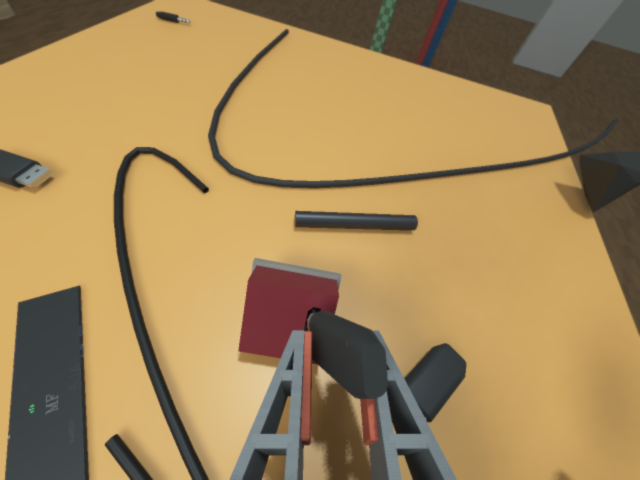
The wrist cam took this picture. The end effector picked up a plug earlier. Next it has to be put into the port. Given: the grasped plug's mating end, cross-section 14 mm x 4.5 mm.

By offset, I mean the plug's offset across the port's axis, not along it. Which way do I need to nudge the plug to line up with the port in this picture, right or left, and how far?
Left, 0.7 mm
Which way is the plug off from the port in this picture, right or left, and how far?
Right, 0.7 mm
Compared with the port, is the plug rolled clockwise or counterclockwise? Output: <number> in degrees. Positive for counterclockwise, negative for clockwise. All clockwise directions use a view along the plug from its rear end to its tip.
11.2
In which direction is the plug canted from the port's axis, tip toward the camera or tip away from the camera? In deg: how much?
21.1° away
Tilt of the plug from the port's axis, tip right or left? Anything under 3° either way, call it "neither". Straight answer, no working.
Left
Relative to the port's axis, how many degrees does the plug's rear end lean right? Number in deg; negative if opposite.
22.0
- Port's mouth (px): (311, 322)
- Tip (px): (313, 330)
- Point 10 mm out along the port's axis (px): (310, 336)
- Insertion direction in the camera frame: [0.00, -0.28, 0.96]
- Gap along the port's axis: 6.6 mm
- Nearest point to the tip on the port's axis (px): (311, 331)
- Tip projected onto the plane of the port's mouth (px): (313, 321)
